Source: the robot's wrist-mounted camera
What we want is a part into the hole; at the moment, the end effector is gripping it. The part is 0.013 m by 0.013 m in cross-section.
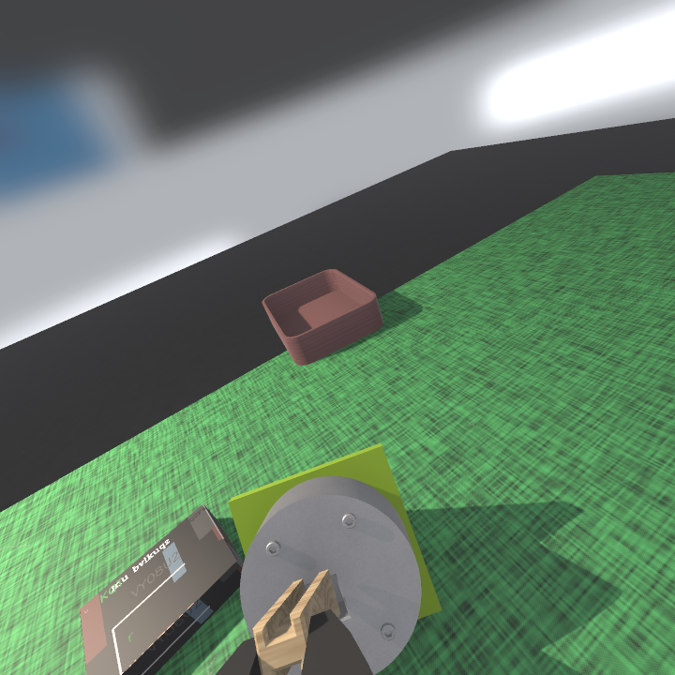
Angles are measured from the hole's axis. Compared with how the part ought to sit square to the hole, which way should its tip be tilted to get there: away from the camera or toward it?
Toward it

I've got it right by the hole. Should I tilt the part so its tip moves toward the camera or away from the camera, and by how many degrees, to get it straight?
Tip toward the camera, 16°

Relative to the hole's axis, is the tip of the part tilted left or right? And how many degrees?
Right, 8 deg

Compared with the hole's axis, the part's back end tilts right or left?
Left

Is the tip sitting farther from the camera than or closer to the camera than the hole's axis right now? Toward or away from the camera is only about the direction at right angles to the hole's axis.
Closer

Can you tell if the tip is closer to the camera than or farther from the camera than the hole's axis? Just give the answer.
Closer
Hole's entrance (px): (322, 603)
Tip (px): (316, 596)
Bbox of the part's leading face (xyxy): [298, 573, 336, 619]
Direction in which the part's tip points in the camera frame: [0.13, 0.36, 0.92]
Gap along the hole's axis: 3.0 mm
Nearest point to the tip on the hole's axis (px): (322, 609)
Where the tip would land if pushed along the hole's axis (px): (317, 590)
